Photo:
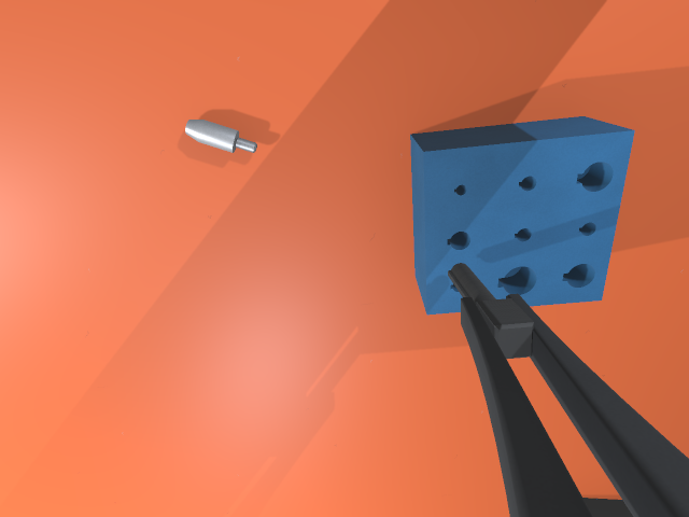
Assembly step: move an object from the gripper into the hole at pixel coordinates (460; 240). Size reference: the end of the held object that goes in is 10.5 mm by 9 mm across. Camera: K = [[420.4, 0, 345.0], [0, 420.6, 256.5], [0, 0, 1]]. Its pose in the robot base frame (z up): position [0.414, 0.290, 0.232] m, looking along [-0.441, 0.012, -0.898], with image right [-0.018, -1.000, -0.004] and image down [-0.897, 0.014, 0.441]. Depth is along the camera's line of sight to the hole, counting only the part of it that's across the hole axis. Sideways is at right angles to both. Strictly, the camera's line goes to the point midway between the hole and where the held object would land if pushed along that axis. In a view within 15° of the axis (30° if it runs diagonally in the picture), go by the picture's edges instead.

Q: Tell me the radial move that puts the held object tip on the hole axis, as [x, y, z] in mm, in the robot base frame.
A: [12.4, -1.0, 0.0]
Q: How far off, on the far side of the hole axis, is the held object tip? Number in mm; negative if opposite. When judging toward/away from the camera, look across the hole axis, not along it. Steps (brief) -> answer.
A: Tip at (459, 271), hole at (460, 240)
Gap along the axis ≈ 8.4 mm
Pushed straight in, it lands at (455, 263)
Its miss has a component of 18.2 px away from the camera
Scale that way ≈ 1.78 px/mm
Offset = 18.2 / 1.78 = 10.2 mm
Final answer: 10.2
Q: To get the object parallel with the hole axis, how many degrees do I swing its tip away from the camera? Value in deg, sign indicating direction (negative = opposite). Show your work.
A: If it were straight, the object would be seen about 32° from end-on
It's seen about 24° from end-on
Its tail end leans 32 - 24 = 8° towards the camera, so its tip points away from the camera
Final answer: -8
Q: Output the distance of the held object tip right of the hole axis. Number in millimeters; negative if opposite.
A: -7.1
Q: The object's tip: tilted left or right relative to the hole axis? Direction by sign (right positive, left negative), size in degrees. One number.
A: -5
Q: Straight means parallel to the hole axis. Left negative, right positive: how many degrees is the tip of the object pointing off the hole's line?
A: -5°
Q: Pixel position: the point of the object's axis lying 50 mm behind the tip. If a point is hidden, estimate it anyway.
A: (494, 316)
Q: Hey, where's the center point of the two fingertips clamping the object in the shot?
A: (488, 308)
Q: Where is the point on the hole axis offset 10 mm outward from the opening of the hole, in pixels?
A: (465, 249)
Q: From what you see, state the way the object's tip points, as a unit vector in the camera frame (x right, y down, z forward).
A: [0.00, -0.30, 0.95]
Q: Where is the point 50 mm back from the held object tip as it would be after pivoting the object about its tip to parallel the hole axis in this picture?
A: (491, 334)
